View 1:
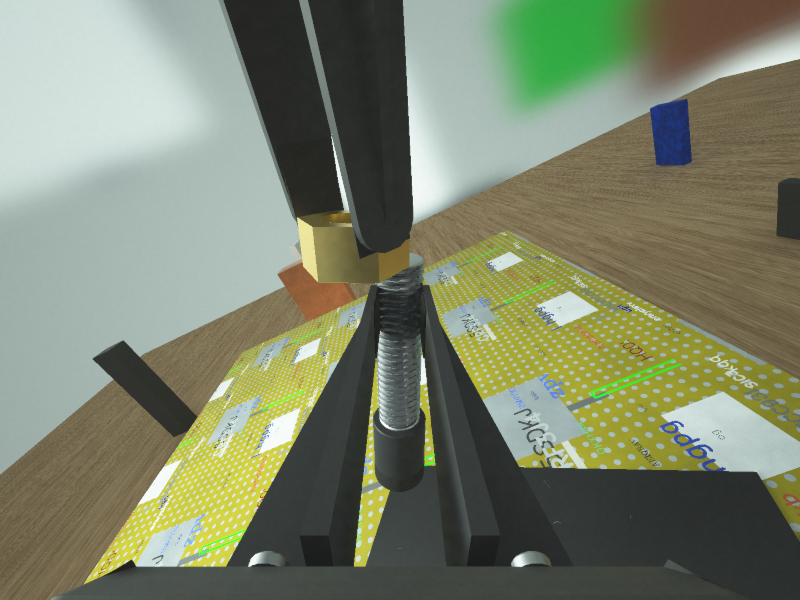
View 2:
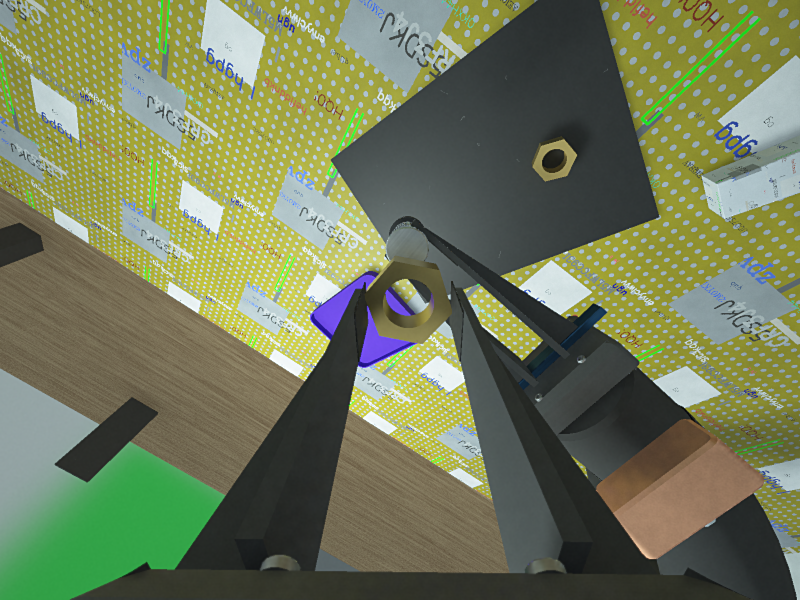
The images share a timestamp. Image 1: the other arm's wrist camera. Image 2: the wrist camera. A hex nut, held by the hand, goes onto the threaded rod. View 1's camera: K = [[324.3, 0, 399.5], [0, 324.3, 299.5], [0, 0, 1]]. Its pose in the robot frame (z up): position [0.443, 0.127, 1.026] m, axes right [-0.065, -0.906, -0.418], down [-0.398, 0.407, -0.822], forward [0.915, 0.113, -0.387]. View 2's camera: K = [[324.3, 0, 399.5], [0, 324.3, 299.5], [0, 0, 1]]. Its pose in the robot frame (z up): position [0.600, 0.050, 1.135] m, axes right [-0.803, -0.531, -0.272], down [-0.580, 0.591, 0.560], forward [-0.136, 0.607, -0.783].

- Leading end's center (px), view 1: [356, 267]
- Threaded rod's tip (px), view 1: [399, 258]
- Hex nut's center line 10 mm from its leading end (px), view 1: [354, 243]
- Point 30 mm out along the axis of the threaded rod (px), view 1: [399, 190]
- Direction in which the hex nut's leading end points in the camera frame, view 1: [0.00, 0.92, 0.40]
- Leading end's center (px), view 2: [408, 293]
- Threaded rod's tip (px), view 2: [407, 249]
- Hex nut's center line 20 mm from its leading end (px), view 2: [408, 303]
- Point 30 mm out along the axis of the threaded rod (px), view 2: [406, 256]
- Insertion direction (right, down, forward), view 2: [0.03, -0.26, 0.96]
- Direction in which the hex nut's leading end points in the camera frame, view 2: [0.03, -0.26, 0.96]
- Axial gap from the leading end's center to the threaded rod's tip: 0.9 mm
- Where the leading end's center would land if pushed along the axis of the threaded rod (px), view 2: [408, 293]
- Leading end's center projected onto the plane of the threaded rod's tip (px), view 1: [356, 269]
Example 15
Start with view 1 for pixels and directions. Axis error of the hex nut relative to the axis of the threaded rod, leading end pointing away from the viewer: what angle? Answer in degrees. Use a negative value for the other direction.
0
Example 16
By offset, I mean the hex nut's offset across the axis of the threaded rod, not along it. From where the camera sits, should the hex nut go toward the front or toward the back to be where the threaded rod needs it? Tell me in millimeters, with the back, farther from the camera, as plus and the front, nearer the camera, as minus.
+15.1 mm
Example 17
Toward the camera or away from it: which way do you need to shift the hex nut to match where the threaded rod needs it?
Away
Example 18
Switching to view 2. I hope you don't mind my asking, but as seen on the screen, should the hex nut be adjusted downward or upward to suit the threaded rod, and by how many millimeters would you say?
Upward, 24.2 mm
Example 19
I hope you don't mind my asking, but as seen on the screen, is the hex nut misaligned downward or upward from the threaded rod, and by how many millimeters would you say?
Downward, 24.2 mm
